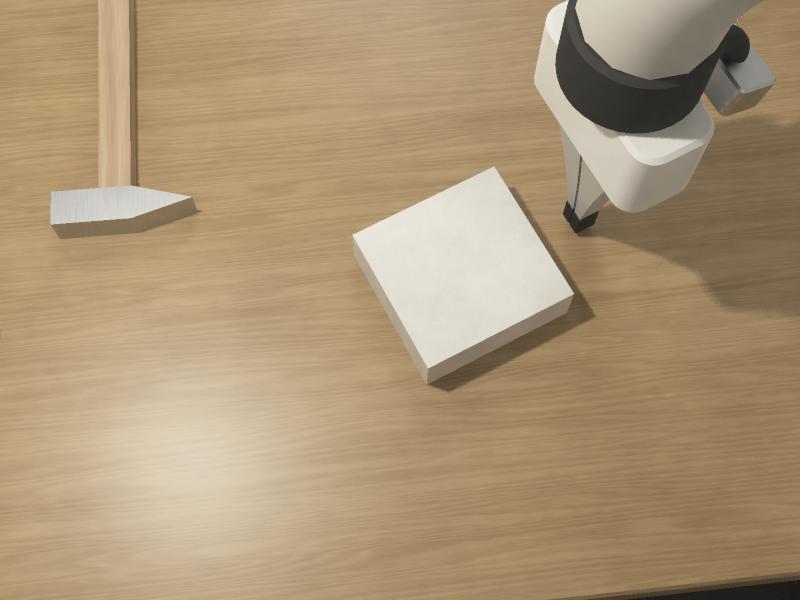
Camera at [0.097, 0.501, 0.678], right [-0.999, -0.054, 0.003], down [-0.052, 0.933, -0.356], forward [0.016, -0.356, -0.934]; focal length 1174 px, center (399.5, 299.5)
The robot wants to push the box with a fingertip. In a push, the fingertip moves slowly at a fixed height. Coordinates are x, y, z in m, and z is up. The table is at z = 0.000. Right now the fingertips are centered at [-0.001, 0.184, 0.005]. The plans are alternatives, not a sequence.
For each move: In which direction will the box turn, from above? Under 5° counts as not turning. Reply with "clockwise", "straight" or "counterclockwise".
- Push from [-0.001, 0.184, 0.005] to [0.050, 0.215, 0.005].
straight
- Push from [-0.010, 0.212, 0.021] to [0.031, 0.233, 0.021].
clockwise
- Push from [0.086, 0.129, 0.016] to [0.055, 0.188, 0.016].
clockwise
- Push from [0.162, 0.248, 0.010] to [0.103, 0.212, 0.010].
clockwise
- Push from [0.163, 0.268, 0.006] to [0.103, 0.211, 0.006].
clockwise
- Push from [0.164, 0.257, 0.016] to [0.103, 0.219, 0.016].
clockwise
